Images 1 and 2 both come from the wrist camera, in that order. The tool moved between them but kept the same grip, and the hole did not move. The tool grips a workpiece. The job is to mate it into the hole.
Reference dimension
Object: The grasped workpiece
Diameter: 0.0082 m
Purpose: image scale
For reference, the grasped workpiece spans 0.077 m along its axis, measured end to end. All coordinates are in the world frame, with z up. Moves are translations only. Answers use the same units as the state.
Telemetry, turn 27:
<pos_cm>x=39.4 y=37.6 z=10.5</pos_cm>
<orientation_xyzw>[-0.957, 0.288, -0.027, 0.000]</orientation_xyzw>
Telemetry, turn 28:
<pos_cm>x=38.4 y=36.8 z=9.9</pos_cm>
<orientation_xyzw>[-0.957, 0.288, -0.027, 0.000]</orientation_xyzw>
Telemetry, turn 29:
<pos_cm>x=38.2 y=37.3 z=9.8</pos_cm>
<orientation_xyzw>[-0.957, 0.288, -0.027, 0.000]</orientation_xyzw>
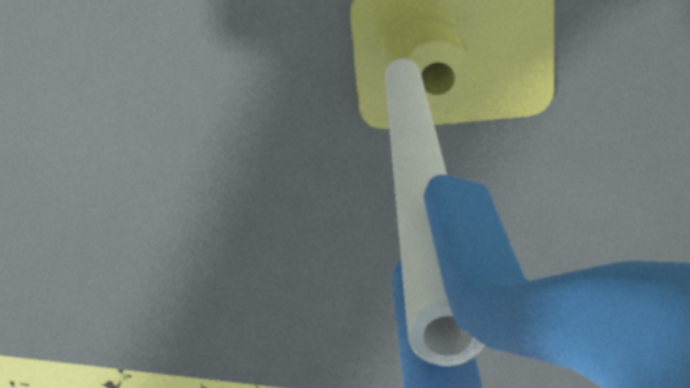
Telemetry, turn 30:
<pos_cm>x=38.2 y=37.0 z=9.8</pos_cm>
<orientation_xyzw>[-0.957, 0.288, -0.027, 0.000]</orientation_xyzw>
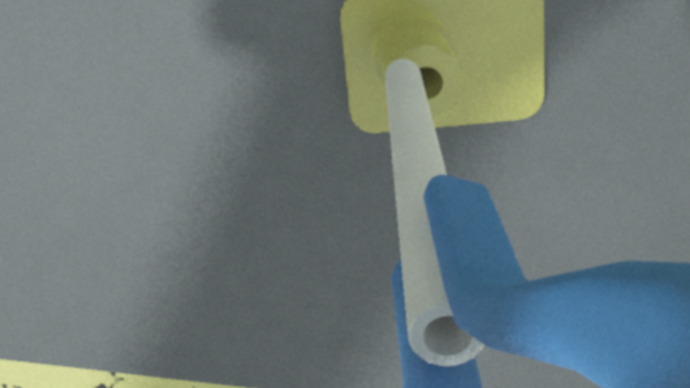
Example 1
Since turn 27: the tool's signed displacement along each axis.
x=-1.2 y=-0.6 z=-0.7
